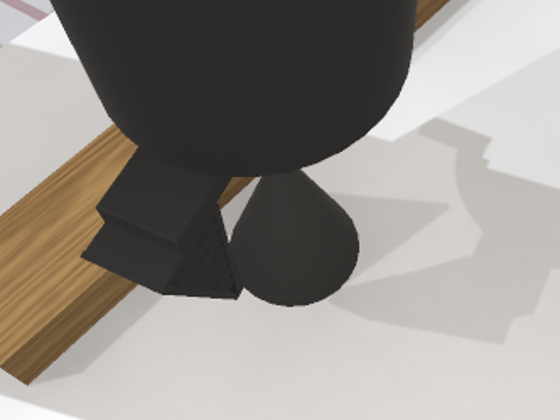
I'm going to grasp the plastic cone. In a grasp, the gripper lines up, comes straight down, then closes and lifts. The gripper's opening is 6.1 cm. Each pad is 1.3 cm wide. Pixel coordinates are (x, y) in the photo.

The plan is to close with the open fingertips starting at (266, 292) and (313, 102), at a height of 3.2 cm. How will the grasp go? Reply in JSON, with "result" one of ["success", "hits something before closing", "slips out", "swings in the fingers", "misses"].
{"result": "success"}
